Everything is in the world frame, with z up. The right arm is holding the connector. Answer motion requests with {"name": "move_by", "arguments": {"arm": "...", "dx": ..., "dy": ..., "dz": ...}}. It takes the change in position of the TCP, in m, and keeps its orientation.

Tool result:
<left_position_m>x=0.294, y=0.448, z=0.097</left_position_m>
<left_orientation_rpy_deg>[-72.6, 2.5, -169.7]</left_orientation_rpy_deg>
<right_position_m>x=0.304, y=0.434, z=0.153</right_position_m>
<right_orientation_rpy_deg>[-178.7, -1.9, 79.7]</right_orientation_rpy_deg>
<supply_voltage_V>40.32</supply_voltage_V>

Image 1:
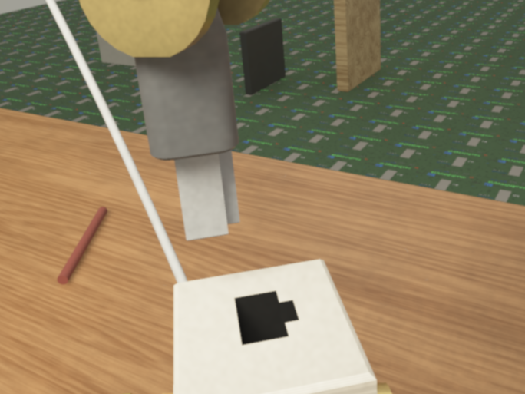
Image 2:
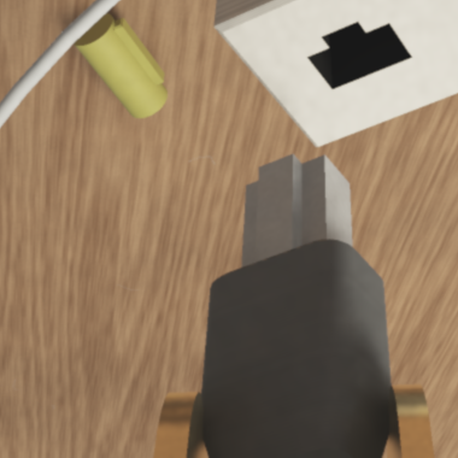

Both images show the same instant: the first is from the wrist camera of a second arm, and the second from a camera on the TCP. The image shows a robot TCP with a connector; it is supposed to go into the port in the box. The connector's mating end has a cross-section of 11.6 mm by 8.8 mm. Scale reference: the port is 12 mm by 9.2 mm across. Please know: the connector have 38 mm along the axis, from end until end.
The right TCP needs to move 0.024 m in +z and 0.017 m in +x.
{"name": "move_by", "arguments": {"arm": "right", "dx": 0.017, "dy": 0.000, "dz": 0.024}}
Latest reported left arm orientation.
[-72.6, 2.5, -169.7]
